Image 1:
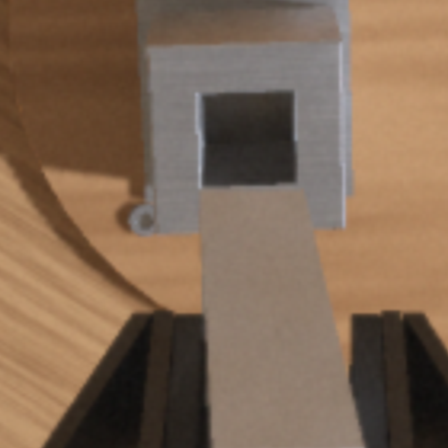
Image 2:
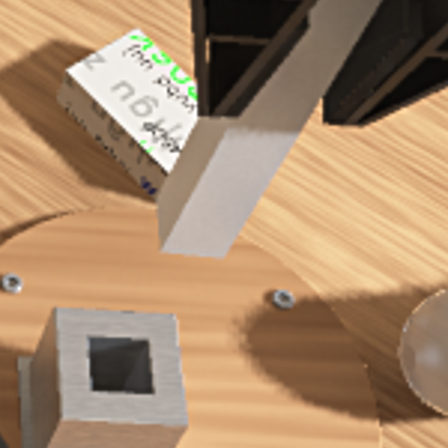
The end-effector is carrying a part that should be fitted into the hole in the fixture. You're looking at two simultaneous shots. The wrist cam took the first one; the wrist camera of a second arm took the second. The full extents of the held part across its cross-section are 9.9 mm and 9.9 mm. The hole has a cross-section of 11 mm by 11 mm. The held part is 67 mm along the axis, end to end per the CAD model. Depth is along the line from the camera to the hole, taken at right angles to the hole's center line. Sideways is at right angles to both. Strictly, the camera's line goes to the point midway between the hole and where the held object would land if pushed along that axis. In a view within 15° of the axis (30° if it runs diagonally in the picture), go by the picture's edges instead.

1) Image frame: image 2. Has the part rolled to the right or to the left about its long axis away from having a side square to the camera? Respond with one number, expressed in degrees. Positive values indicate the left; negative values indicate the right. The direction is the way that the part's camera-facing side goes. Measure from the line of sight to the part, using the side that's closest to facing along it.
-28
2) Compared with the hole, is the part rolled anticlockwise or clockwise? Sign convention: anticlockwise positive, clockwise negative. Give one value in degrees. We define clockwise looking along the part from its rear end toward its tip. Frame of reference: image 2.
-2
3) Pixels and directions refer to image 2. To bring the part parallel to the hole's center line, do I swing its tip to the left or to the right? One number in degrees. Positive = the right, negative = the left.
1
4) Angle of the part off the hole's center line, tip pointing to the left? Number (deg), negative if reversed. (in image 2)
1
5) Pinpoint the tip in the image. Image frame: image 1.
[252, 239]
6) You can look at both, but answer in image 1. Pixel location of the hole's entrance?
[247, 139]
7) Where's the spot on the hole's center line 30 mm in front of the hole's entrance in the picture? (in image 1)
[249, 207]
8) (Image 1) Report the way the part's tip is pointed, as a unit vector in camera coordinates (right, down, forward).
[-0.05, -0.29, 0.95]
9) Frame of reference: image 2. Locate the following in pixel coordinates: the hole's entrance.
[120, 364]
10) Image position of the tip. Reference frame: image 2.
[188, 229]
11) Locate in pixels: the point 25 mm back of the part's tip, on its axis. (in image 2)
[242, 134]
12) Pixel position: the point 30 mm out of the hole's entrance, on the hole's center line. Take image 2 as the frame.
[165, 275]
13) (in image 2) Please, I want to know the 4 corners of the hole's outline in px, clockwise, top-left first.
[87, 335], [148, 338], [154, 394], [91, 390]
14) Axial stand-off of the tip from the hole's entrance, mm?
43.2 mm
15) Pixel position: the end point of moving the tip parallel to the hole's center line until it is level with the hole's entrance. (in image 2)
[121, 362]
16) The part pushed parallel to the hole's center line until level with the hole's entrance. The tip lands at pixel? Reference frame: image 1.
[249, 136]
